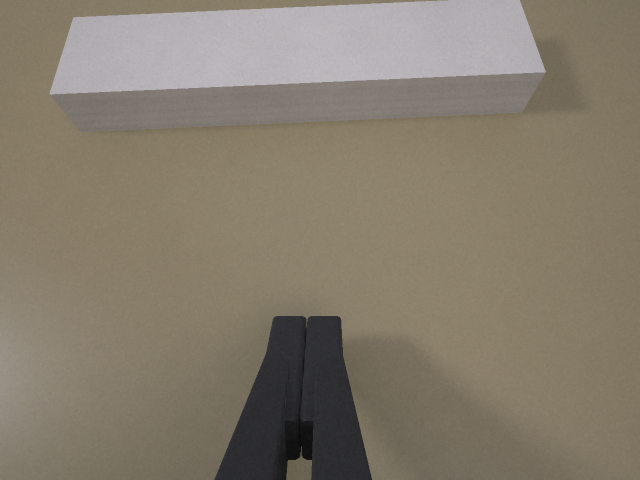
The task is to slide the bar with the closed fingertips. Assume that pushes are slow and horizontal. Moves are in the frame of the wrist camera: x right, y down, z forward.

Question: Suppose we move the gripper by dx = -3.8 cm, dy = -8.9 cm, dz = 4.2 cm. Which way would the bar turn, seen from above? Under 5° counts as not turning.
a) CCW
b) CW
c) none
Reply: b

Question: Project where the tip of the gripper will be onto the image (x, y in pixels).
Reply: (202, 51)

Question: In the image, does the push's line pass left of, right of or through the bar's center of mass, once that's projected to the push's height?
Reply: Left of it
